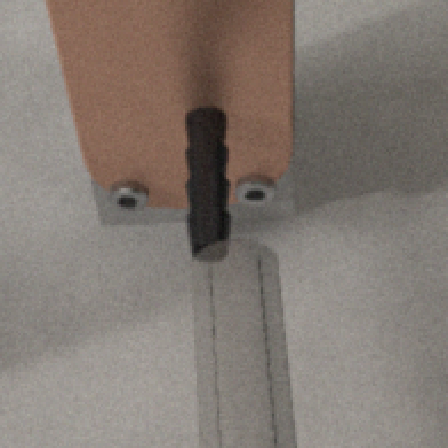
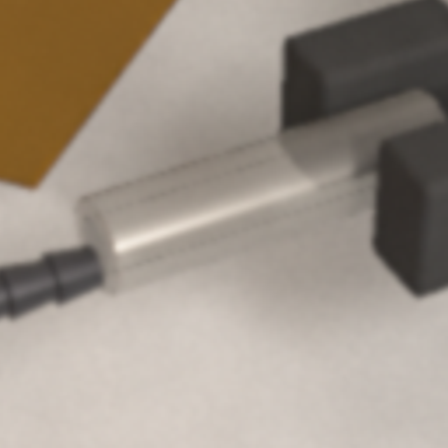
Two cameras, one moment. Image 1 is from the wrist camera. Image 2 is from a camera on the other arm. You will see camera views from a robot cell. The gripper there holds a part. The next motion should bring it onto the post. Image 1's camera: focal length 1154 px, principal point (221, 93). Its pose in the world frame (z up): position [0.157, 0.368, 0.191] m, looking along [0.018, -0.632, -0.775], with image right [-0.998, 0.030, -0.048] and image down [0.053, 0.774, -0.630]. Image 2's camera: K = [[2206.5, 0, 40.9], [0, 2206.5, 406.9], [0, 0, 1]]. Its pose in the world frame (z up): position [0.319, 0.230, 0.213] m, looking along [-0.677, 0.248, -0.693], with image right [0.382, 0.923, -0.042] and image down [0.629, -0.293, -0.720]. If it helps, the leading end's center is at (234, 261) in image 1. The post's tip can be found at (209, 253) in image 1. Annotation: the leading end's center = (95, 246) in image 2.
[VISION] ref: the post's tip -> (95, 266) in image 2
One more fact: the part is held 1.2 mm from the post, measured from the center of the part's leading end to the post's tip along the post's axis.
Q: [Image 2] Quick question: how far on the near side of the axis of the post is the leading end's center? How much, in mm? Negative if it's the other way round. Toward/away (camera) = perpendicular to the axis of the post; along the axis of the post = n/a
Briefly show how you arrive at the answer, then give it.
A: Image 2: leading end at (95, 246), post at (95, 266)
Image 1: leading end at (234, 261), post at (209, 253)
Let g be the gap along the axis, d the offset away from image 2's camera, and s the offset downward in image 2
s ≈ -1.9 mm
In image 2 it looks 0.5 mm out along the axis: 0.96 g - 0.29 d = 0.5
In image 1 it looks 2.9 mm across the axis (right is positive): 0.77 d - 0.64 s = 2.9
Solving: g = 1.2 mm, d = 2.2 mm
Answer: -2.2
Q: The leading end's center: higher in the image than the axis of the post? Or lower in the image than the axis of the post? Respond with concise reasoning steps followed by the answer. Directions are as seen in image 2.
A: Leading end at (95, 246), post at (95, 266)
Gap along the axis ≈ 1.2 mm
Pushed straight on, it lands at (84, 250)
Its miss has a component of 18.5 px toward the top of the picture
Scale that way ≈ 9.92 px/mm
Offset = 18.5 / 9.92 = 1.9 mm
Answer: Higher
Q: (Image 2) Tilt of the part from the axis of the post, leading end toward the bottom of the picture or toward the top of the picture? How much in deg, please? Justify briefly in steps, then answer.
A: Leading end at (95, 246)
30 mm back along its center line: (353, 163)
If it were straight, that would be at (357, 168)
The difference has a component of 6.2 px toward the top of the picture
At about 9.54 px/mm, that's 6.2 / 9.54 = 0.6 mm
Its back end leans asin(0.6 / 30) = 1° that way, so its leading end points toward the bottom of the picture
Answer: Down, 1°
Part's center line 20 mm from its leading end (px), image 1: (246, 418)
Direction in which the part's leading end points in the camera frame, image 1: [-0.06, -0.77, 0.64]
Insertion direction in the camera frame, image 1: [-0.03, -0.77, 0.63]
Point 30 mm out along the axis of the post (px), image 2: (360, 186)
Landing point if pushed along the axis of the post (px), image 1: (233, 252)
